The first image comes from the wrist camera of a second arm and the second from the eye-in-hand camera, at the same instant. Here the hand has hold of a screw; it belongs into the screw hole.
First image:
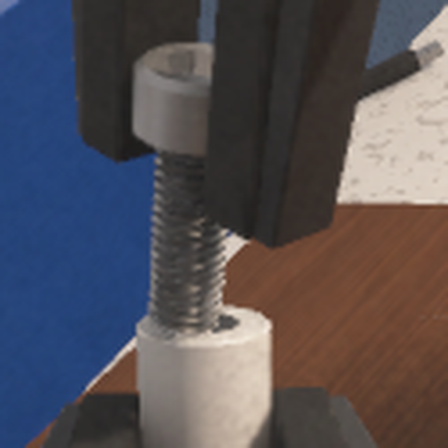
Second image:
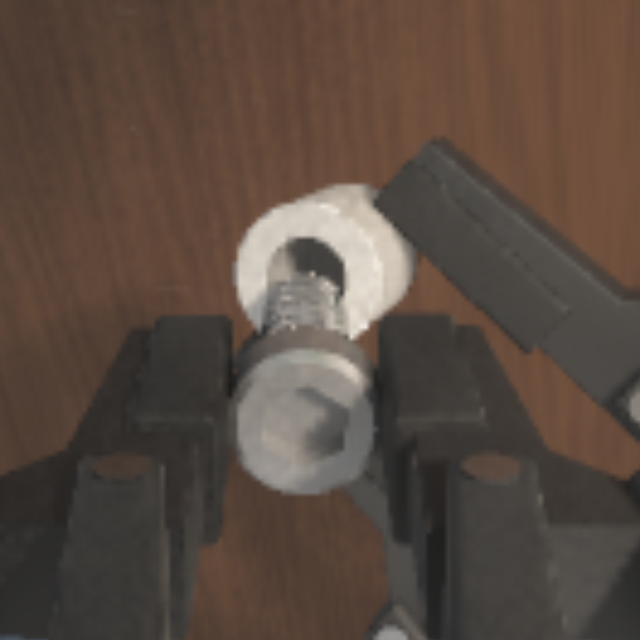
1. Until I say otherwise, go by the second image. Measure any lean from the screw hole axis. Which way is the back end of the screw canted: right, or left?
It's canted right.
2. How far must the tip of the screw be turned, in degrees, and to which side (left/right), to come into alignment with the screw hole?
16 degrees, right
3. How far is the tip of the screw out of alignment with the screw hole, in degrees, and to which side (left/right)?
16 degrees, left
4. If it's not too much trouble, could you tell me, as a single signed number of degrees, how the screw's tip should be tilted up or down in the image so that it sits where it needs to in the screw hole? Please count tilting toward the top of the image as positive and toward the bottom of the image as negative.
-8°
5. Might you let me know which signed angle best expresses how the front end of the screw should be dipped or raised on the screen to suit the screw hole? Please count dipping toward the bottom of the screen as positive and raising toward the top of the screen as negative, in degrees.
+8°
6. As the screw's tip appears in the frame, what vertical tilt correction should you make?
Tip tilted down
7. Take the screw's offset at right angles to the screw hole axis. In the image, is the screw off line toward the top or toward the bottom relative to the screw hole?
Toward the bottom
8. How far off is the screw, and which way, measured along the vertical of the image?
3.7 mm toward the bottom
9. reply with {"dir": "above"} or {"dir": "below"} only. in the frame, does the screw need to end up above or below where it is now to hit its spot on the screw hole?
{"dir": "above"}
